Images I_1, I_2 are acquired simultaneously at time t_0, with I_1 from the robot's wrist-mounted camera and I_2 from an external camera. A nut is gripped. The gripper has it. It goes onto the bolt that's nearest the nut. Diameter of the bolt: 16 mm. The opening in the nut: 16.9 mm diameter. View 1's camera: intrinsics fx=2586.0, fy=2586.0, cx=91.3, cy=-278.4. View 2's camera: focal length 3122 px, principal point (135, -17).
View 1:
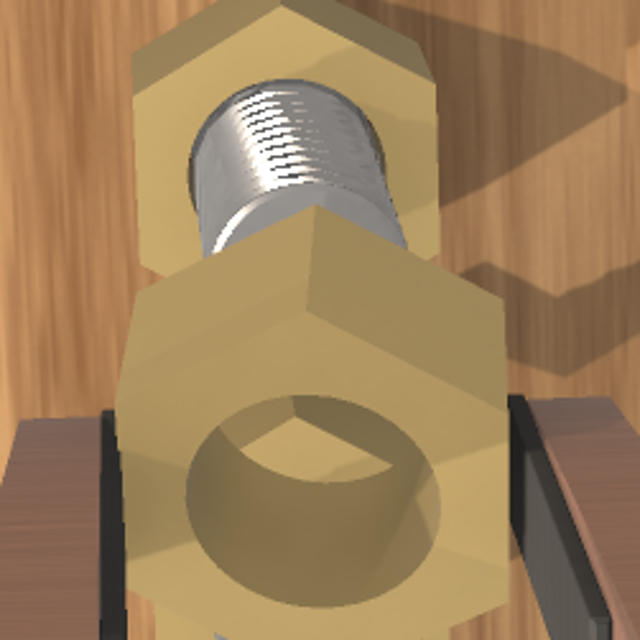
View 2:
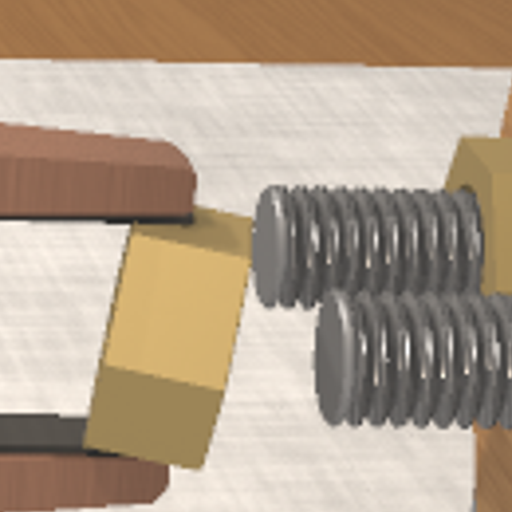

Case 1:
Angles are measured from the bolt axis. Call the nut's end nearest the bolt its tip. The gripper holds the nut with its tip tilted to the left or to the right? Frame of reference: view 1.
The tip is tilted to the right.
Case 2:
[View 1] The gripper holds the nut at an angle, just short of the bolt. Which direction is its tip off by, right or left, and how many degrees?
Right, 9 degrees
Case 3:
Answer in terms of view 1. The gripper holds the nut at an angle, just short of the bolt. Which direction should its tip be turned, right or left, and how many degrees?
Left, 9 degrees
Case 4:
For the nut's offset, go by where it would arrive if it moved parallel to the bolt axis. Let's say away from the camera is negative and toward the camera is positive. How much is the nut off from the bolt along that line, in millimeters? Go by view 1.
-3.2 mm
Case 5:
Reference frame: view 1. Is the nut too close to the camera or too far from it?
Too far
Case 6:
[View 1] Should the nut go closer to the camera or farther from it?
Closer
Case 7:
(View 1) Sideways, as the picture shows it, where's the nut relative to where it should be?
Too far left
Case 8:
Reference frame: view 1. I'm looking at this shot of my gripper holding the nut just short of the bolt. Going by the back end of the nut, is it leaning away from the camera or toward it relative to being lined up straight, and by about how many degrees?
Away from the camera, 10°
